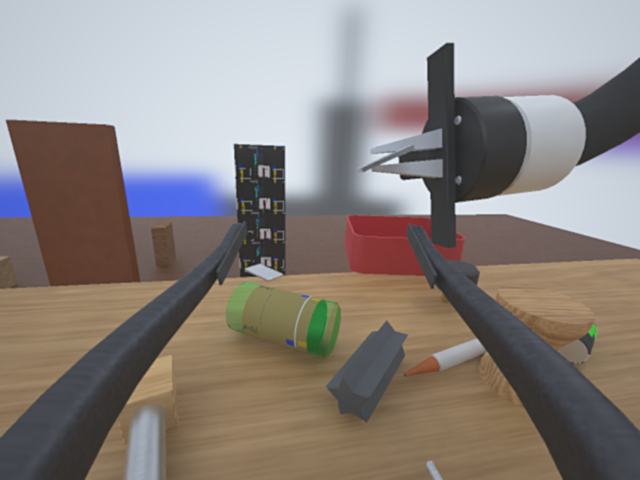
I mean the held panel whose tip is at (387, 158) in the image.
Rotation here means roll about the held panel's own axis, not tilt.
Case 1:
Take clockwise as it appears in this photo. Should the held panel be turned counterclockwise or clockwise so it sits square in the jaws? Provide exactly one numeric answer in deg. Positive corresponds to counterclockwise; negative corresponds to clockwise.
-18.2
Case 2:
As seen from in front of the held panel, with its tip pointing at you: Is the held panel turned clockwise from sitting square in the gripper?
No
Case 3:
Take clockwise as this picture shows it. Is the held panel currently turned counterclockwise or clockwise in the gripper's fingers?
Counterclockwise
